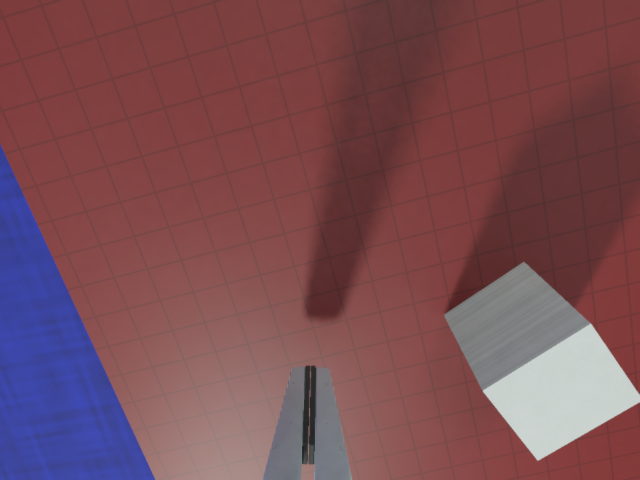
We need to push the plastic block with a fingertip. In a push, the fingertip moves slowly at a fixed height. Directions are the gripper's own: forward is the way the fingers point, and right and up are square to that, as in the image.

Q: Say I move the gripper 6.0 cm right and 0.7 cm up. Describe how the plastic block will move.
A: It slides, and turns counterclockwise by about 30° (seen from above).

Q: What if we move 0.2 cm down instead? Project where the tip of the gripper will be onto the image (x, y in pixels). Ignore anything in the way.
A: (310, 380)

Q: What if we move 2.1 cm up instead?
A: (312, 310)
